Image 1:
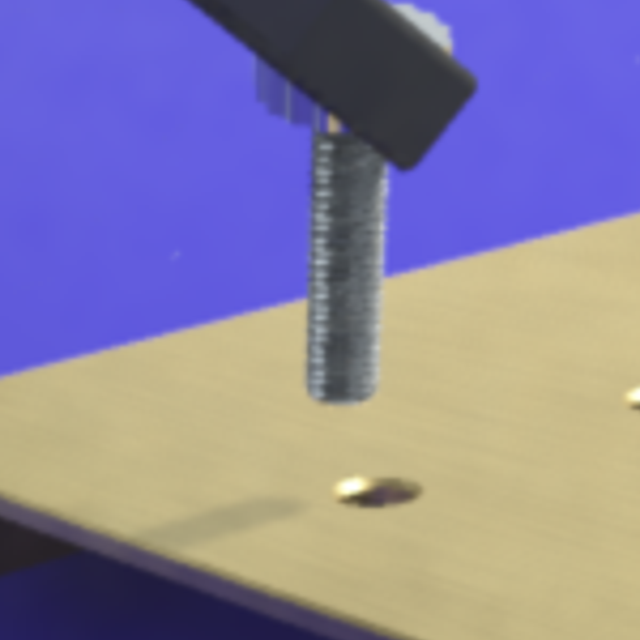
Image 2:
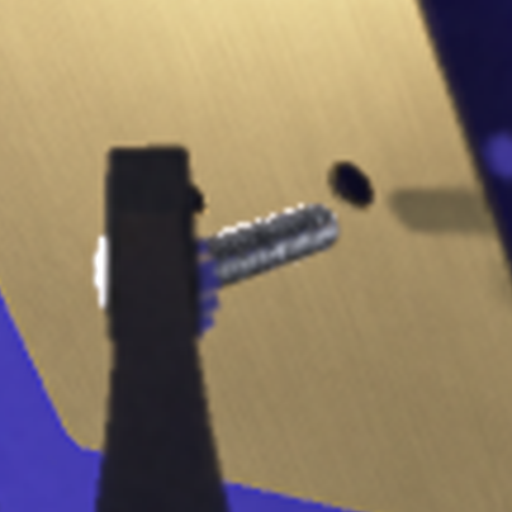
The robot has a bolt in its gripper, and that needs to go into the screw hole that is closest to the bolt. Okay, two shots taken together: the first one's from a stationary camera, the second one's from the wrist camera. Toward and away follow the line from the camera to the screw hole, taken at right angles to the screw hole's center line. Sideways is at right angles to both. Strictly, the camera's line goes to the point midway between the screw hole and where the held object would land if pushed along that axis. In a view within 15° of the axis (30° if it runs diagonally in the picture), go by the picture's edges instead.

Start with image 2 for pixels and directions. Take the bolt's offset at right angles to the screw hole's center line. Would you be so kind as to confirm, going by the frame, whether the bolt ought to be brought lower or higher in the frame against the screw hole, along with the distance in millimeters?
Higher, 1.9 mm

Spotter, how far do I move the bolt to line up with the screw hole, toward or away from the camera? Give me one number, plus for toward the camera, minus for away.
-1.8 mm

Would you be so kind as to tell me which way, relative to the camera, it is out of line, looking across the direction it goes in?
Toward the camera

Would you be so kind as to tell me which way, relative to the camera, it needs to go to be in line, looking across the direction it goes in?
Away from the camera

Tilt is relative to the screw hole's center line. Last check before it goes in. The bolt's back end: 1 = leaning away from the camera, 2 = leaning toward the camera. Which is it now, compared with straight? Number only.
2

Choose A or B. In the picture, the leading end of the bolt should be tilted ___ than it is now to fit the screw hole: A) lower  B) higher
B

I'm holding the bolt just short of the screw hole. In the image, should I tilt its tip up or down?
Up
